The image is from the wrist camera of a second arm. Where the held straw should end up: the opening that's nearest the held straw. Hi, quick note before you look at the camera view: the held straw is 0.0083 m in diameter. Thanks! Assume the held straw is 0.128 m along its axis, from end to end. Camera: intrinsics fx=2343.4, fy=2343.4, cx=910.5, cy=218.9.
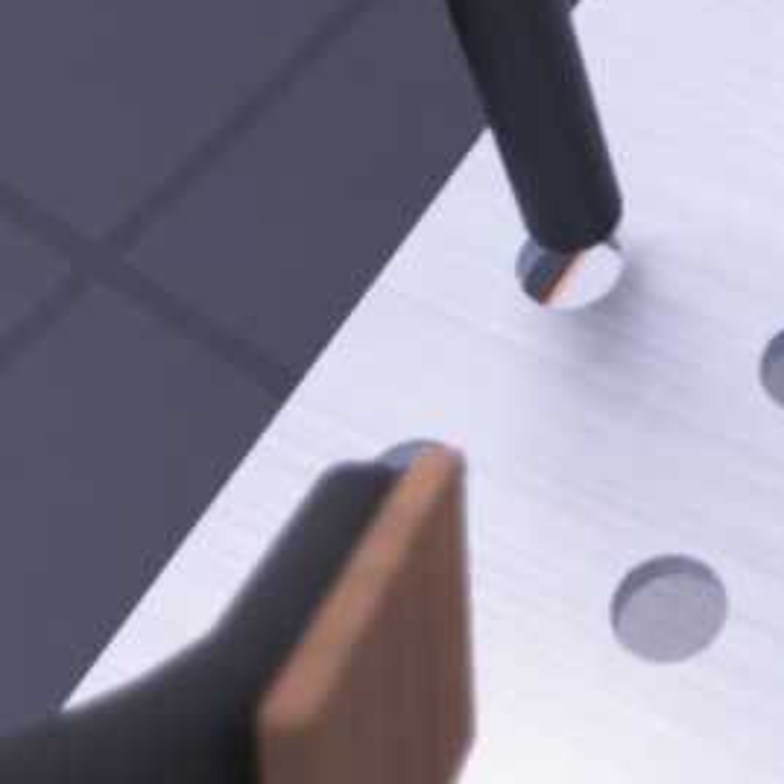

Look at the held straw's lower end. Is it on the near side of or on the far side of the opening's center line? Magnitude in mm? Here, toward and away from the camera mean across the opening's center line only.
Far side, 2 mm
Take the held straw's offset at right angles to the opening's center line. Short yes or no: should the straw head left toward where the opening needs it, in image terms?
Yes
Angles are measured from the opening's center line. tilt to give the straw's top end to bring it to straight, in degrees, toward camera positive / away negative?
-2°
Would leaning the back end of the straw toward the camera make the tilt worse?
Yes
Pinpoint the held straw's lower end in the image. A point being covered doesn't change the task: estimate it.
(572, 210)
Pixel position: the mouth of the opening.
(568, 262)
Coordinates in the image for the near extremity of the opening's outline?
(582, 305)
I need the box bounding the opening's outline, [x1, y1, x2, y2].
[515, 217, 622, 308]
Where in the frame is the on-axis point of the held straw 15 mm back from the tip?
(540, 106)
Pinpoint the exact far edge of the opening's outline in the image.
(555, 220)
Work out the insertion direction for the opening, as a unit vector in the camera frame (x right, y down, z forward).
[0.05, 0.55, 0.83]
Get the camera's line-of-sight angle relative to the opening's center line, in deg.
34 deg
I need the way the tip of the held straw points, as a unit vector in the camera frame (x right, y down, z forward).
[0.04, 0.52, 0.85]
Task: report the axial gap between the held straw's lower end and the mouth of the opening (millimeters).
5 mm
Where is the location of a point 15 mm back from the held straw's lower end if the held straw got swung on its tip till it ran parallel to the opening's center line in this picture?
(538, 101)
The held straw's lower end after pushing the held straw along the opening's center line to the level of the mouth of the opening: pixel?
(582, 241)
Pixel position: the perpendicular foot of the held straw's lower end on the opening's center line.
(558, 231)
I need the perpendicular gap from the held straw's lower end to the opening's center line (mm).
2 mm
